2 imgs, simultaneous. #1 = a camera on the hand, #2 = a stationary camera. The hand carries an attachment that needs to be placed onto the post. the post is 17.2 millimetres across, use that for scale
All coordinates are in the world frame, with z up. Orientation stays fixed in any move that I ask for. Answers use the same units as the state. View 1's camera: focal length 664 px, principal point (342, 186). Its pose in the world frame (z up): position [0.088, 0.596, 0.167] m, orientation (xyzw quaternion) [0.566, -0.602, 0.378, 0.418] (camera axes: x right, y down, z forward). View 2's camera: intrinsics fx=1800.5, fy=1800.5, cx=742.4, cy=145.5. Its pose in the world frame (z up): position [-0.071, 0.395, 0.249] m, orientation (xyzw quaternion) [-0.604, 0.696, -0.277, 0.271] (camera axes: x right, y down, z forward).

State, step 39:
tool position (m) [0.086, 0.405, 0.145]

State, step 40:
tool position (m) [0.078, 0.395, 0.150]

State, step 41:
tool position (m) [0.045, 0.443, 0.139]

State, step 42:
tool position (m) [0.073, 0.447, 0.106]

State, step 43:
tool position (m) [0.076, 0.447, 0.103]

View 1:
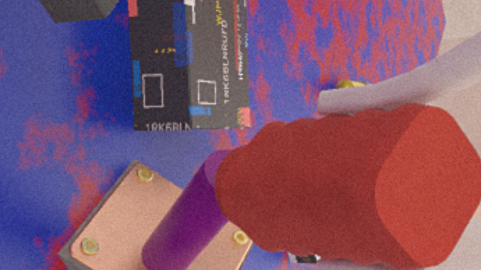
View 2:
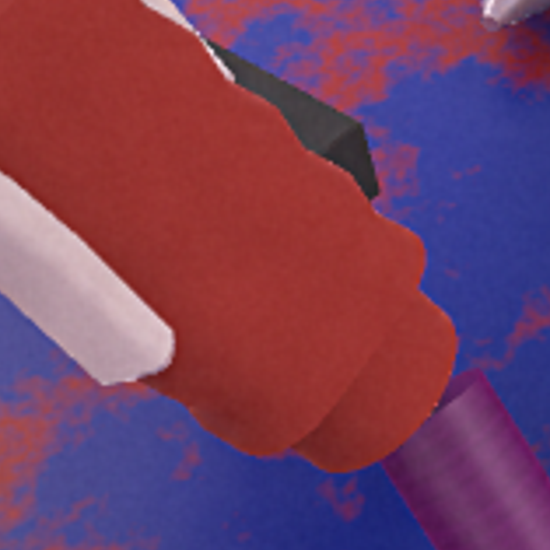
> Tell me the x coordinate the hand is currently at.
0.076 m
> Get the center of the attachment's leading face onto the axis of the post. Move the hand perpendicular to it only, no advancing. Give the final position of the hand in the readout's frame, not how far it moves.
[0.083, 0.446, 0.099]
